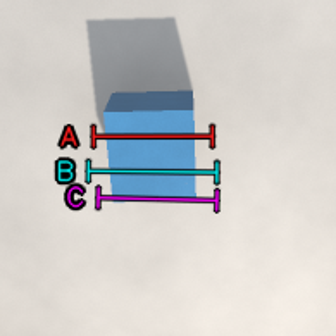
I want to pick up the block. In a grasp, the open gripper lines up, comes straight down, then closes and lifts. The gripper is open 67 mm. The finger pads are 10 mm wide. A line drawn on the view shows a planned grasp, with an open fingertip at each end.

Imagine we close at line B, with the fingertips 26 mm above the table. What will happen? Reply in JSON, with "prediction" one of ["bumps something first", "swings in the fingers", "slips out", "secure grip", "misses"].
{"prediction": "secure grip"}
